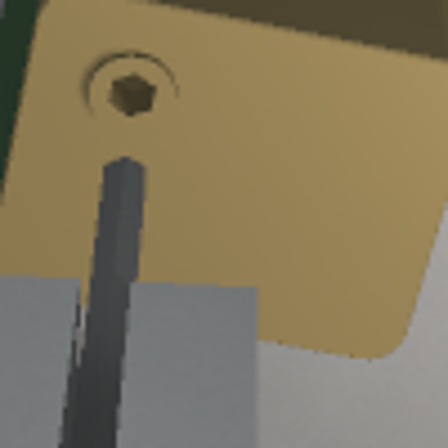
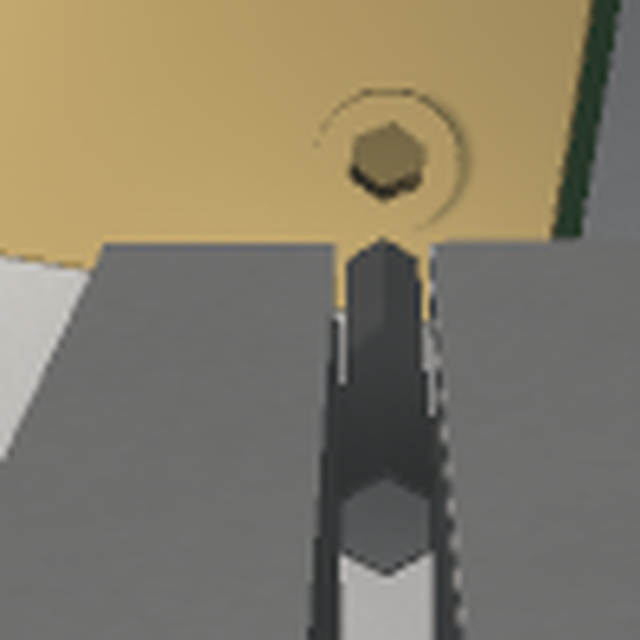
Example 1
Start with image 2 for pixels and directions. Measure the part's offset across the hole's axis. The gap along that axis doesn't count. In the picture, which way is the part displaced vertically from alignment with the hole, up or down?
Down

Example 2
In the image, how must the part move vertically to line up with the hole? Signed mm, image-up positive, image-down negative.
+3 mm

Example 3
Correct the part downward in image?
No

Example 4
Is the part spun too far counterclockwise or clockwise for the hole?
Counterclockwise

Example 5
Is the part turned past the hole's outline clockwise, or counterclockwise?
counterclockwise
